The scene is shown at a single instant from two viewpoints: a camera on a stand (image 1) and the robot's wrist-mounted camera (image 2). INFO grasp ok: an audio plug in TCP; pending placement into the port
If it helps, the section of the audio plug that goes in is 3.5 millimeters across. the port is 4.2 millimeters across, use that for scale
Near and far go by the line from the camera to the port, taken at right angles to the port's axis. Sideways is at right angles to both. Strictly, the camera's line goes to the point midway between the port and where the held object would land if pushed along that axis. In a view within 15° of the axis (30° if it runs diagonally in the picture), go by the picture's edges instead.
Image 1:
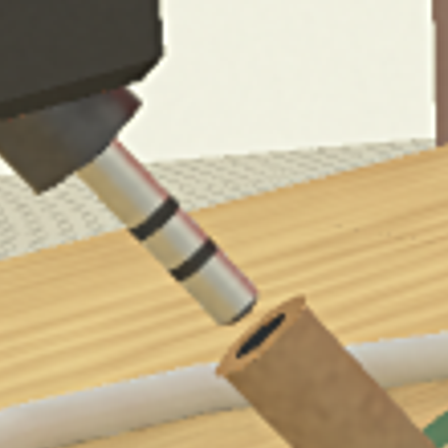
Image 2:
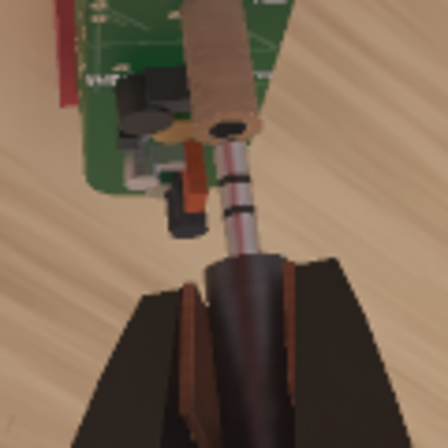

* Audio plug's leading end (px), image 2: (229, 143)
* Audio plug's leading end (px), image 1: (243, 312)
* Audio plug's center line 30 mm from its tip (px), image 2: (267, 423)
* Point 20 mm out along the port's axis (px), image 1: (38, 98)
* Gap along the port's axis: 2 mm
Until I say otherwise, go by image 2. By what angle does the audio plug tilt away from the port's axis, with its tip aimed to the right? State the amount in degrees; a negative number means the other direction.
0
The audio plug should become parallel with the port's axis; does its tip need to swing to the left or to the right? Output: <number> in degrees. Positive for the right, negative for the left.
0
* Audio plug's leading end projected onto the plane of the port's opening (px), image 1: (263, 333)
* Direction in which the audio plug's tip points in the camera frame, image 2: [-0.13, -0.93, 0.35]
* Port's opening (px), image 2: (227, 129)
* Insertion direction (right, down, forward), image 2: [-0.13, -0.93, 0.35]
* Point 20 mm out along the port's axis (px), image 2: (252, 307)
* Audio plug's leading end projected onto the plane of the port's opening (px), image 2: (227, 128)
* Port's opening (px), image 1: (260, 336)
